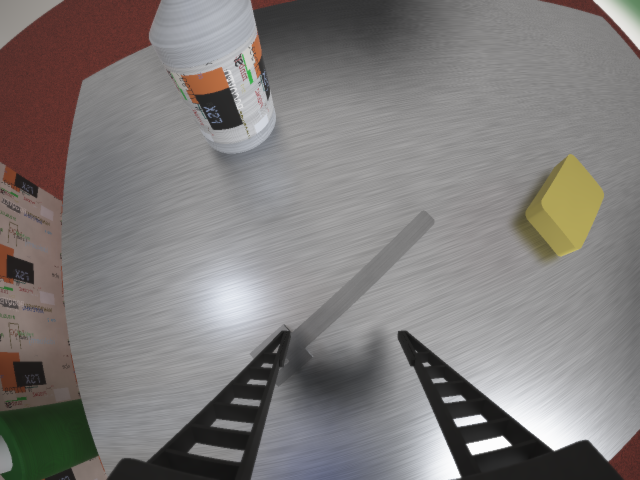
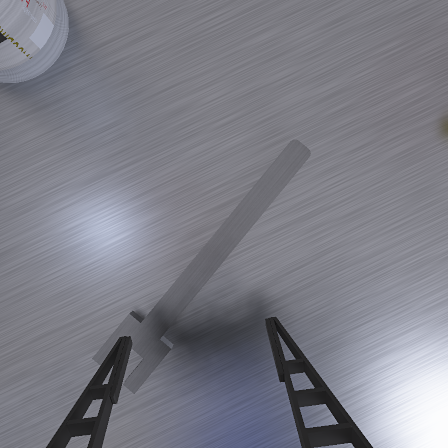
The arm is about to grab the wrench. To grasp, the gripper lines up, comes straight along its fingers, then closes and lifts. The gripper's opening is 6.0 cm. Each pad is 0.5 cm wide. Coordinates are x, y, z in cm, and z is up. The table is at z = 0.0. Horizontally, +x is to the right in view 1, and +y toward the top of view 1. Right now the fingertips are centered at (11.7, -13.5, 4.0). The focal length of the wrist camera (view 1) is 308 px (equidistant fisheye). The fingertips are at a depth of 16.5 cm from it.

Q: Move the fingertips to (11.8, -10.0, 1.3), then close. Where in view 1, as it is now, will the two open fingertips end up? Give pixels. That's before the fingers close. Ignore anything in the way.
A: (297, 281) and (388, 281)

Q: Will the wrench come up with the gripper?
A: No

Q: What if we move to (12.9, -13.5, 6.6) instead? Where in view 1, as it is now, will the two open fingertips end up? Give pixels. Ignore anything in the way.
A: (309, 335) and (432, 333)
